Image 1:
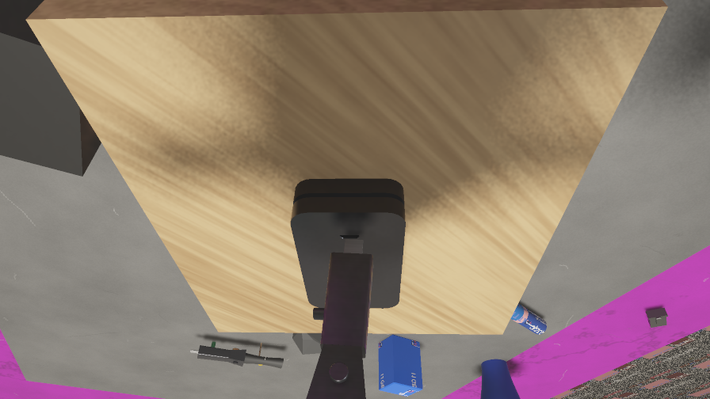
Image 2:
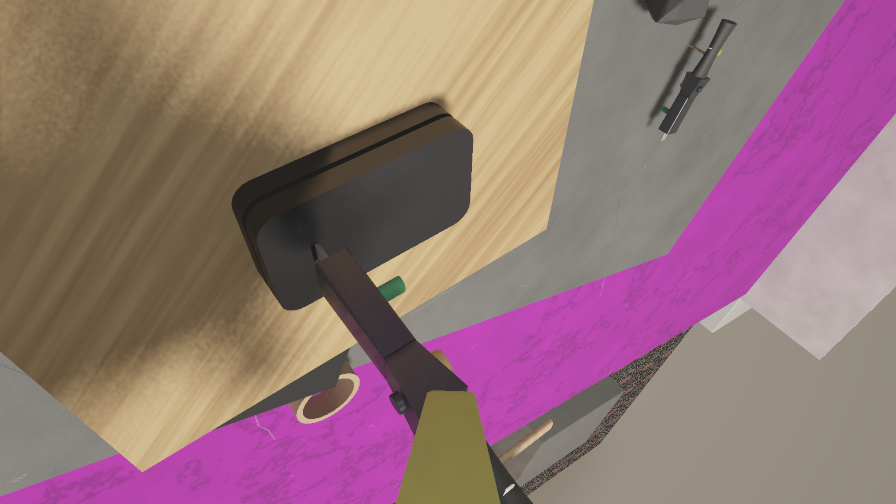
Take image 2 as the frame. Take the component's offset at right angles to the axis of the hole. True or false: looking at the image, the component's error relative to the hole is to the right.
True
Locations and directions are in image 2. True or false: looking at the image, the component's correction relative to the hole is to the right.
False
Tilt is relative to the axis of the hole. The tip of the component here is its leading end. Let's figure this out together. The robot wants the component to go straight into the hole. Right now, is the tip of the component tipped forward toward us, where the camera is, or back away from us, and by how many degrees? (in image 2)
Forward toward us, 3.1 degrees.
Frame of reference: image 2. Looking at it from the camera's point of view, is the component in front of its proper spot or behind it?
front
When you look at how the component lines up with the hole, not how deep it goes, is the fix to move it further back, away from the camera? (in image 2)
Yes
